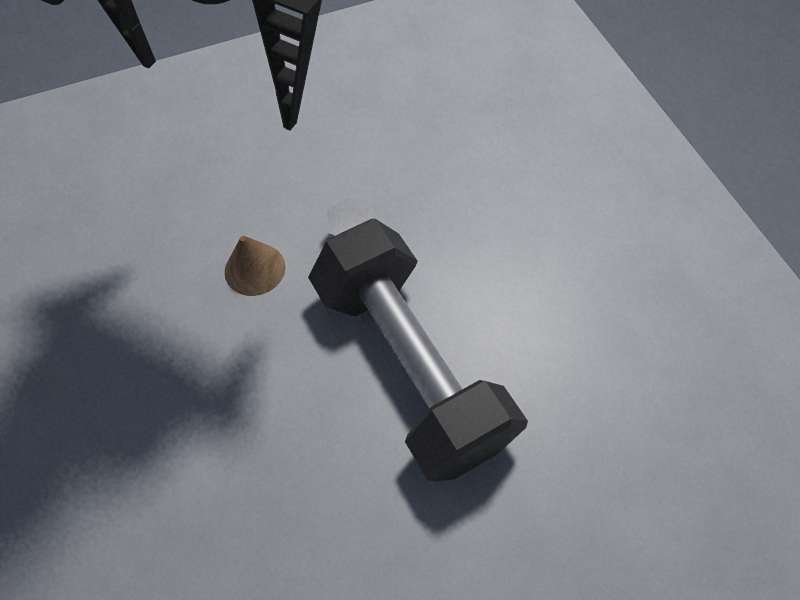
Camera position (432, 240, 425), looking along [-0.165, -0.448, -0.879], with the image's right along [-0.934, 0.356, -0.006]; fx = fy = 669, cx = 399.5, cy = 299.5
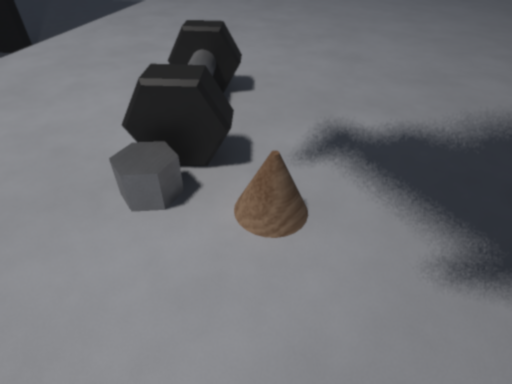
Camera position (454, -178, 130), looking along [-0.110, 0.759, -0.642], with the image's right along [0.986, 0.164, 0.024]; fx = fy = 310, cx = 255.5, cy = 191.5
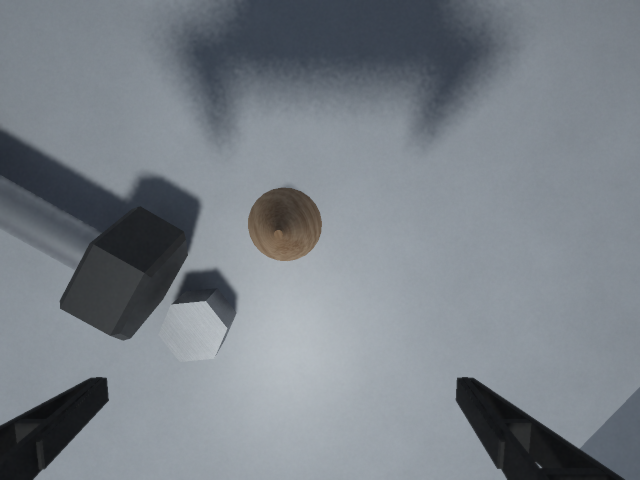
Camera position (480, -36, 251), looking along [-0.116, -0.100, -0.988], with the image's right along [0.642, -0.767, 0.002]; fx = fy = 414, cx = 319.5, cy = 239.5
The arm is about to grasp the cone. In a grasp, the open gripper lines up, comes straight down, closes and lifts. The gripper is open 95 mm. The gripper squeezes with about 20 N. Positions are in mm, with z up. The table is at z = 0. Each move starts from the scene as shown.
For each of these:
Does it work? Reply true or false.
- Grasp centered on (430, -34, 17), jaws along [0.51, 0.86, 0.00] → false
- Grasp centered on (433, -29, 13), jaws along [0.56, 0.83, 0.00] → false
